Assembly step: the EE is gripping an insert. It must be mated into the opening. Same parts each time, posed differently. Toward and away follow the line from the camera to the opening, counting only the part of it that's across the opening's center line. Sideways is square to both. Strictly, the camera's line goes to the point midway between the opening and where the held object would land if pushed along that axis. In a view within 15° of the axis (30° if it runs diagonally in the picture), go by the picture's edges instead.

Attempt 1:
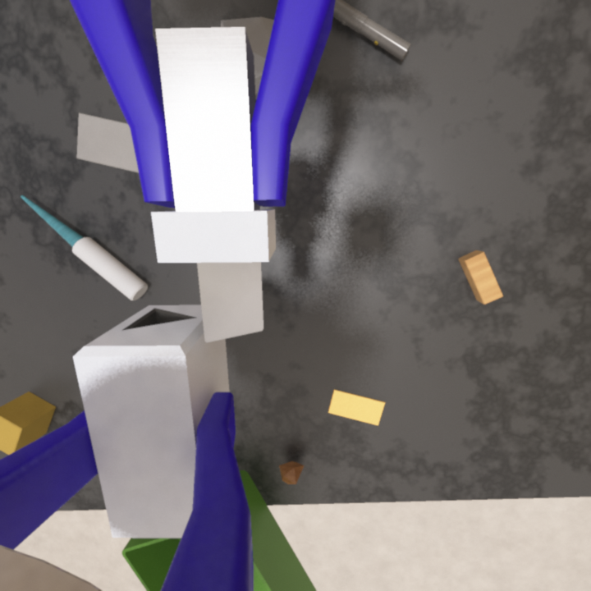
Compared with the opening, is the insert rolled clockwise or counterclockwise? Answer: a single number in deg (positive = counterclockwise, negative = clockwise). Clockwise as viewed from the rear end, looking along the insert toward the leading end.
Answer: 0
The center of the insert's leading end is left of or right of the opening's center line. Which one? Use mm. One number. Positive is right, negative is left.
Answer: 22
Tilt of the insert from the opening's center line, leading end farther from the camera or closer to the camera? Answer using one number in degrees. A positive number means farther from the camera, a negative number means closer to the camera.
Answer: 1
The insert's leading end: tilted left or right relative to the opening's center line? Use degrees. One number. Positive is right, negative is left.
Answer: 0
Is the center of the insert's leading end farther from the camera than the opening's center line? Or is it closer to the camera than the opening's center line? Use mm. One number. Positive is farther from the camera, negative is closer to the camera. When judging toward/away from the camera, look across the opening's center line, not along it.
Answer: -23
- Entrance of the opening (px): x=159, y=317

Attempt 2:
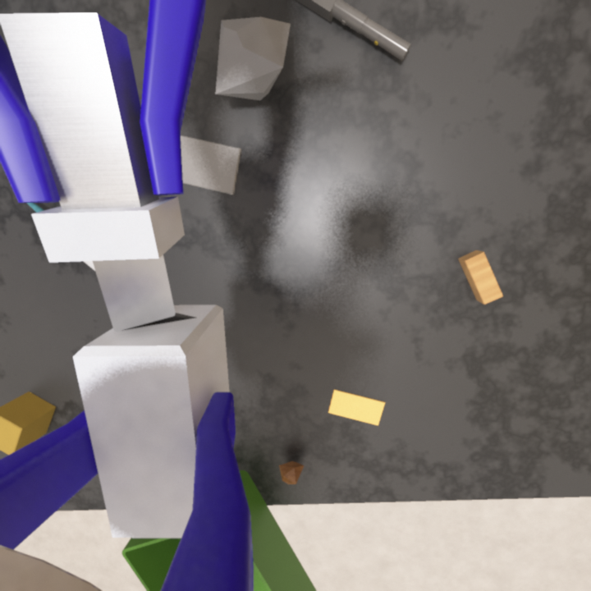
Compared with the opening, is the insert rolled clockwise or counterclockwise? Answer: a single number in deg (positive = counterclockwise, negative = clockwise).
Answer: 3
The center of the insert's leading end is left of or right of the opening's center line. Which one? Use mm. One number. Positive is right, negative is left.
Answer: -5
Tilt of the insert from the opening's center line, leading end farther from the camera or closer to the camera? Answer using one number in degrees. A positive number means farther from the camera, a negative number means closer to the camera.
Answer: 9
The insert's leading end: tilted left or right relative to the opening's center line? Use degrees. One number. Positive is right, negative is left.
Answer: 5
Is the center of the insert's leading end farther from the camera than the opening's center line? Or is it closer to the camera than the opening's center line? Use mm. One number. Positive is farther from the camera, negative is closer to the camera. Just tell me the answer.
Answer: -6
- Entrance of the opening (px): x=159, y=317

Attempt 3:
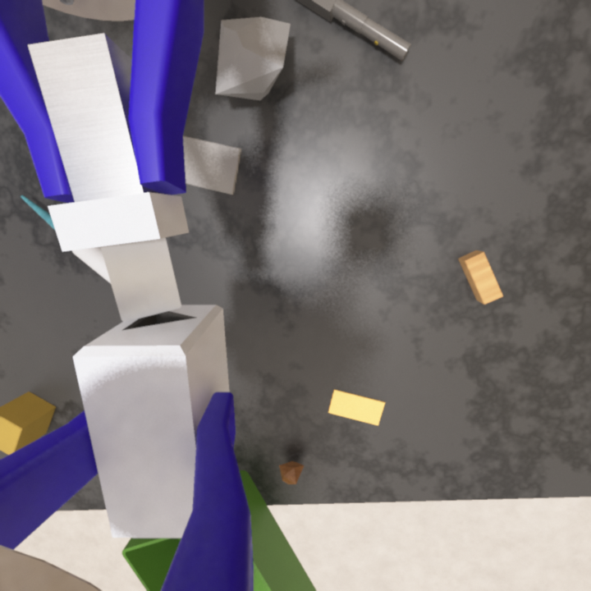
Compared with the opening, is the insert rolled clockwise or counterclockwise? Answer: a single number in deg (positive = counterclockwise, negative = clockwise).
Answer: 1
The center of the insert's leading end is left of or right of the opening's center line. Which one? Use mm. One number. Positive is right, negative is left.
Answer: -2
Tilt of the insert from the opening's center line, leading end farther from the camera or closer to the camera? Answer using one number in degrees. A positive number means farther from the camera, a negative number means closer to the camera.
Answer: -3
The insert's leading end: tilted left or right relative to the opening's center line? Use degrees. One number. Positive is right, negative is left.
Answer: 6
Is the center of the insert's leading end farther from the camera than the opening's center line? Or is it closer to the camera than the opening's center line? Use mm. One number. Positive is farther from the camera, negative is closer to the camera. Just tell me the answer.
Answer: -4
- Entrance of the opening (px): x=159, y=317

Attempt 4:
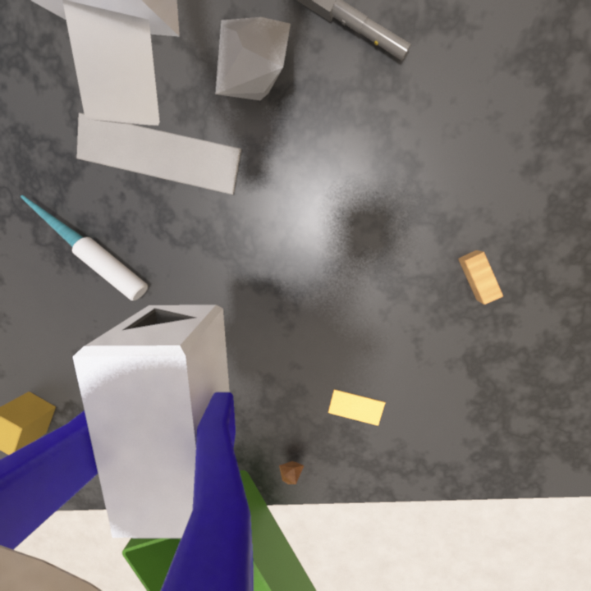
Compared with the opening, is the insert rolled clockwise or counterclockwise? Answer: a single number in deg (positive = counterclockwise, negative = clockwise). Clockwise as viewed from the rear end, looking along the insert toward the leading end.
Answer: 1
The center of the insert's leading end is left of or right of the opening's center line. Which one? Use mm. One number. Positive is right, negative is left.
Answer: -3
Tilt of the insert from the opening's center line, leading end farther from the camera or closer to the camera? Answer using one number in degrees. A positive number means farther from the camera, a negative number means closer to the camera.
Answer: 11
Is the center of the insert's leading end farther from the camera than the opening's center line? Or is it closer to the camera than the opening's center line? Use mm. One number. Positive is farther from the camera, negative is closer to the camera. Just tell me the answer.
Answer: -5
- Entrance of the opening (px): x=159, y=317

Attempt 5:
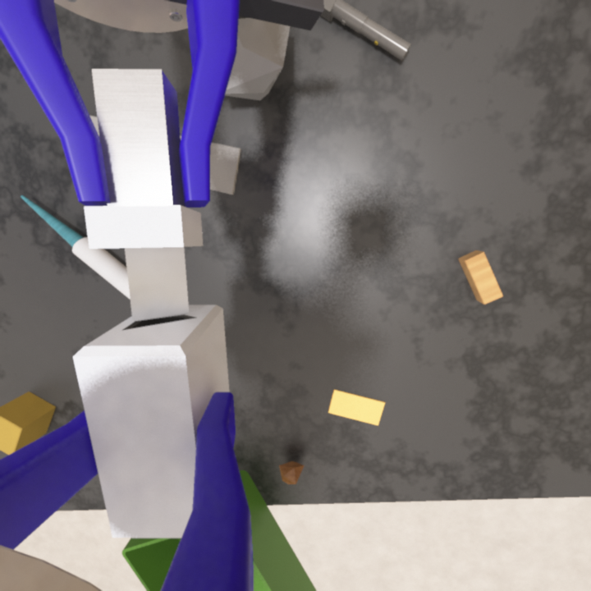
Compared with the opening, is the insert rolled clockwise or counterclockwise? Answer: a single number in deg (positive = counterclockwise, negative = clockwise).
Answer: 4
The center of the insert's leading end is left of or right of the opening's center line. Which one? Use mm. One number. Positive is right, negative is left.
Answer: 0
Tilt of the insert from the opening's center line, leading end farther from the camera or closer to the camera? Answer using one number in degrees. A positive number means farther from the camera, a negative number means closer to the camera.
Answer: -5
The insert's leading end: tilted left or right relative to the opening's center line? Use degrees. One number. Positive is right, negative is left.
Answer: -2
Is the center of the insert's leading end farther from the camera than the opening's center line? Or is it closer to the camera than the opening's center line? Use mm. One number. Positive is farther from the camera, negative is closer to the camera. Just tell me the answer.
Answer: 0
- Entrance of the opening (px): x=159, y=317

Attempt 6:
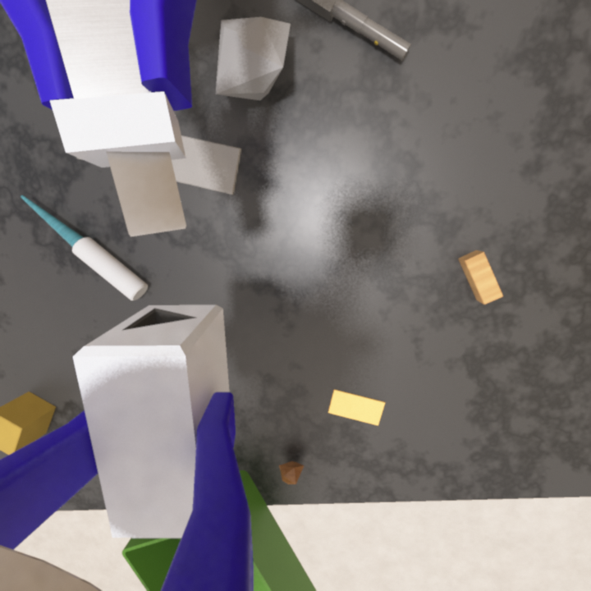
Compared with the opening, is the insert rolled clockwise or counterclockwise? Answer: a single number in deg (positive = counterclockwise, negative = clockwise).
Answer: 13
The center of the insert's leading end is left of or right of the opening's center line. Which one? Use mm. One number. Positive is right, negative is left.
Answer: 2
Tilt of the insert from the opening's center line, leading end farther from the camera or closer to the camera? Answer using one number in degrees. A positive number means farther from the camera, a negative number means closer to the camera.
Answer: -3
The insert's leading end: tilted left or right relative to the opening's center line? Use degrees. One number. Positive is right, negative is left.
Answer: 7
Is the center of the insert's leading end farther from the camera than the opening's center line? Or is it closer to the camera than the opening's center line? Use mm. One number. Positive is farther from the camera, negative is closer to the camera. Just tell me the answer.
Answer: -1
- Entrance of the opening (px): x=159, y=317

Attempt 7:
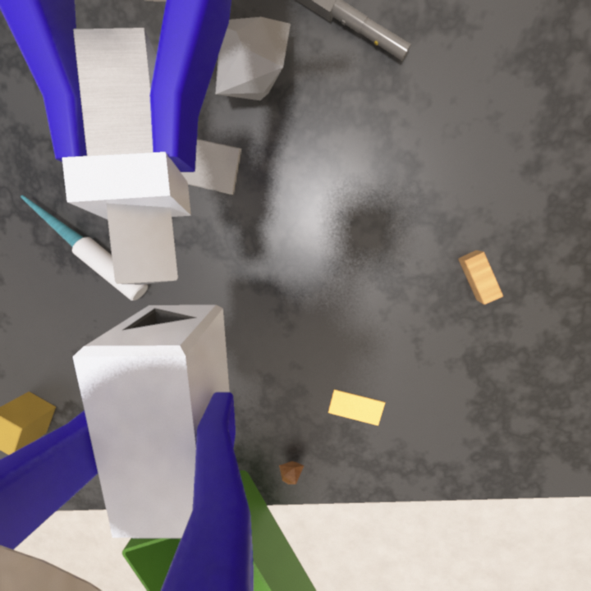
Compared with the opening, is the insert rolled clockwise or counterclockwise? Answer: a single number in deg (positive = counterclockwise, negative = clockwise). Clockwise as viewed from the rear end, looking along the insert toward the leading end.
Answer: 7
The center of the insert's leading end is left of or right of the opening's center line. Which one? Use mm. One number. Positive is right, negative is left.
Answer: -3
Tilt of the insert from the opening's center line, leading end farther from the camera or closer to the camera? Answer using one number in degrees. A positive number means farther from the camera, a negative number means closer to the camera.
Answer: -14
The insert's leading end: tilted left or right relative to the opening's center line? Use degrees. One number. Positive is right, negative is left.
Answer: -2
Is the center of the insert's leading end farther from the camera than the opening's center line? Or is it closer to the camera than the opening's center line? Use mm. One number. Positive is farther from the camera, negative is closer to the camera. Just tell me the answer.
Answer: -5
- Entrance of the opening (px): x=159, y=317
